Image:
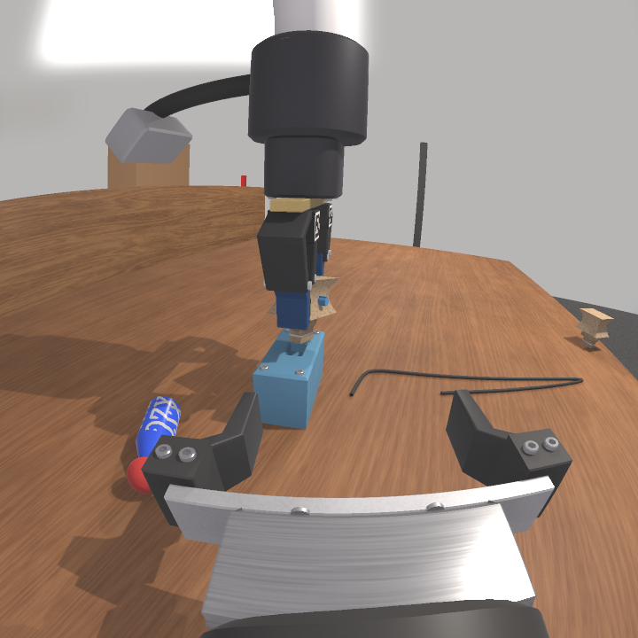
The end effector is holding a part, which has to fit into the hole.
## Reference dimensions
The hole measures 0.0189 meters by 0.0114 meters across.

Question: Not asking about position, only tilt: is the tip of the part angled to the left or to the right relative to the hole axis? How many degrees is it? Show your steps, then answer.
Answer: Tip at (301, 340)
10 mm back along its center line: (302, 326)
If it were straight, that would be at (301, 327)
The difference has a component of 0.5 px to the right
At about 1.48 px/mm, that's 0.5 / 1.48 = 0.3 mm
Its rear end leans asin(0.3 / 10) = 2° that way, so its tip points to the left
Final answer: 2° left
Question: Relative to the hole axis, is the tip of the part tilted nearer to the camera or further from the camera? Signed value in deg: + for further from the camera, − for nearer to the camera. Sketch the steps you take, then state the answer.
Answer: If it were straight, the part would be seen about 66° from end-on
It's seen about 75° from end-on
Its rear end leans 75 - 66 = 9° further from the camera, so its tip points nearer to the camera
Final answer: -9
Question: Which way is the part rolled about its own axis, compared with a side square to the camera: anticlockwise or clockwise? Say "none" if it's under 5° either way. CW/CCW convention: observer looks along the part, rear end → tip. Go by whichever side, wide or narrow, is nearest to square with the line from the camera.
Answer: Clockwise
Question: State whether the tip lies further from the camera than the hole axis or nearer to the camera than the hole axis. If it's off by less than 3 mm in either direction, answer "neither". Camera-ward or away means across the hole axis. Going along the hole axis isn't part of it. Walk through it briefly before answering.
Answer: Tip at (301, 340), hole at (295, 348)
Gap along the axis ≈ 1.9 mm
Pushed straight in, it lands at (301, 343)
Its miss has a component of 5.7 px further from the camera
Scale that way ≈ 0.63 px/mm
Offset = 5.7 / 0.63 = 9.0 mm
Final answer: Further
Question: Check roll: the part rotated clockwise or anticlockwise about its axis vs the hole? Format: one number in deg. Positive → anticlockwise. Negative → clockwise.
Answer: -19
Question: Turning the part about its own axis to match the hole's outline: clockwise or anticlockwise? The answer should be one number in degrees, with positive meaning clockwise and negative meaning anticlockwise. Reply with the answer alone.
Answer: -19
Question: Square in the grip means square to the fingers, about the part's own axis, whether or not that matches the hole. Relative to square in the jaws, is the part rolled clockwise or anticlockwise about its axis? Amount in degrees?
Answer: 19° clockwise
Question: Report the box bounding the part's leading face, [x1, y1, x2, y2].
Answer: [289, 337, 312, 344]
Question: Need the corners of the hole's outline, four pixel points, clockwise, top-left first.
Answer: (290, 342), (306, 343), (301, 355), (283, 353)
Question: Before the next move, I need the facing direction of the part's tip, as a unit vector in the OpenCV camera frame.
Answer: [-0.07, 0.98, 0.20]
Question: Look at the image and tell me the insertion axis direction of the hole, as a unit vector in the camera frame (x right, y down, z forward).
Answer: [-0.04, 0.93, 0.35]
